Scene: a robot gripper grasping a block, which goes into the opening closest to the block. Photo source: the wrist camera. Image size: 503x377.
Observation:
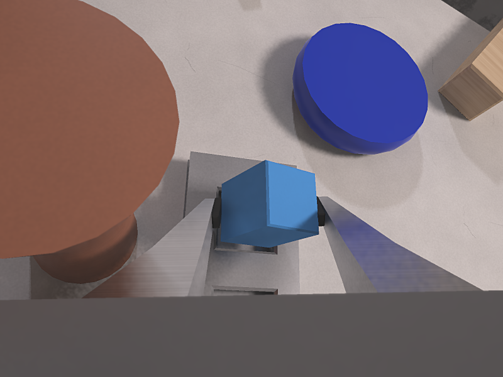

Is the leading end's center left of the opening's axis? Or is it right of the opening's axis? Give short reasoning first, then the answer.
Leading end at (244, 216), opening at (246, 220)
Gap along the axis ≈ 4.5 mm
Pushed straight in, it lands at (241, 220)
Its miss has a component of 5.2 px left
Scale that way ≈ 2.62 px/mm
Offset = 5.2 / 2.62 = 2.0 mm
Answer: Left
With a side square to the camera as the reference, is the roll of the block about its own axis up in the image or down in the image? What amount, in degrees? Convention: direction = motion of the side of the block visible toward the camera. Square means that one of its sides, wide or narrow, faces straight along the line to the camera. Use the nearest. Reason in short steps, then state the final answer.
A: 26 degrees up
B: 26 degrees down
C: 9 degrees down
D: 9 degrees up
Across its leading end, its midline runs from (244, 191) to (245, 243)
Square to the camera, that would run from (235, 191) to (254, 241)
So it's rolled about 26° up in the image
Answer: A
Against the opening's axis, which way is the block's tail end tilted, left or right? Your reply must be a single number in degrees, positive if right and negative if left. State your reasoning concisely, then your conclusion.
Leading end at (244, 216)
20 mm back along its center line: (280, 202)
If it were straight, that would be at (261, 199)
The difference has a component of 20.0 px right
At about 3.02 px/mm, that's 20.0 / 3.02 = 6.6 mm
Its tail end leans asin(6.6 / 20) = 19° that way, so its leading end points left
Answer: 19
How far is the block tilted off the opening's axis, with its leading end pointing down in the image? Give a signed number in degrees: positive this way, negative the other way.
0
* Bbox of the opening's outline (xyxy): [216, 189, 275, 251]
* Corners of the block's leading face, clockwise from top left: (222, 186), (265, 195), (266, 246), (221, 240)
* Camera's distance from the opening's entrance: 14.5 cm
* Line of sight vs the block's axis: 37 degrees
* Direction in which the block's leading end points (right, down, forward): [-0.58, 0.28, 0.77]
